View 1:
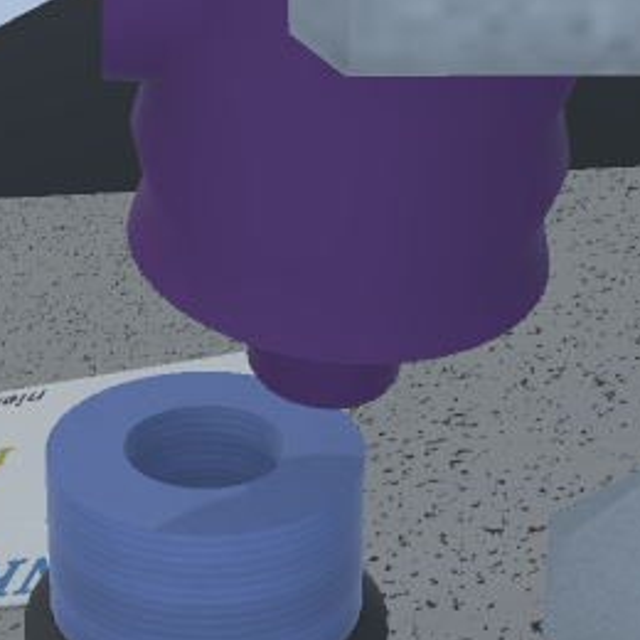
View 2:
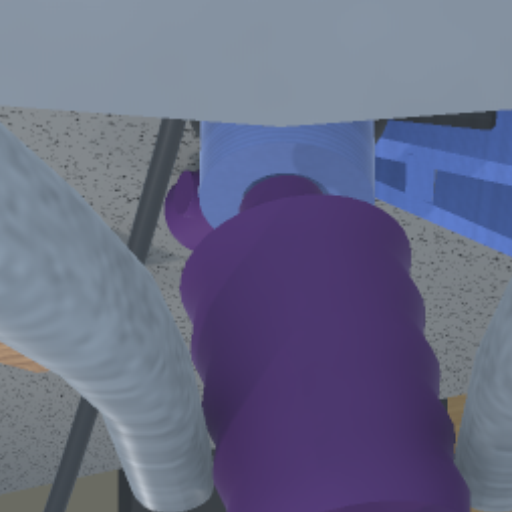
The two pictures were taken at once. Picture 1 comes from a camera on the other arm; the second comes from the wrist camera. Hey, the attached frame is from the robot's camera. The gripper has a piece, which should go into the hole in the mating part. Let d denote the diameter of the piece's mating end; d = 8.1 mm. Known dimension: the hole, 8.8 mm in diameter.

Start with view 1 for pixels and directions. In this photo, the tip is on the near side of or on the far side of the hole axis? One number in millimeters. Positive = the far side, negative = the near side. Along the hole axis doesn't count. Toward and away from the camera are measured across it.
0
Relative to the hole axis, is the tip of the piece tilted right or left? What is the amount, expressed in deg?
4° left
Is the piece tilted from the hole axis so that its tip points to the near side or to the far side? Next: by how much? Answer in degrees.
11° to the far side
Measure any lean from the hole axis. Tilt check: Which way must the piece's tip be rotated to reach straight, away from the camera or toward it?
The tip must be rotated 11° toward the camera.
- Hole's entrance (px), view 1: (205, 445)
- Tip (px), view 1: (322, 362)
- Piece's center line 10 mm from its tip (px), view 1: (340, 202)
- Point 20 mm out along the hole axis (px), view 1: (203, 90)
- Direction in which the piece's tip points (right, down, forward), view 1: [-0.05, 0.88, 0.47]
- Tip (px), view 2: (281, 205)
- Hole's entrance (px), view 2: (287, 202)
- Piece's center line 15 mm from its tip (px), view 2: (310, 343)
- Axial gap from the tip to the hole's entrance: 5 mm
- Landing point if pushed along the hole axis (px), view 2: (281, 159)
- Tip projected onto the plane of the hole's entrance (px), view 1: (321, 444)
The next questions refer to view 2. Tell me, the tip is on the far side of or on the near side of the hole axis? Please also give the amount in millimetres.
6 mm to the near side
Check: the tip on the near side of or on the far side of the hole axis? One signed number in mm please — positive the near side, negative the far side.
6
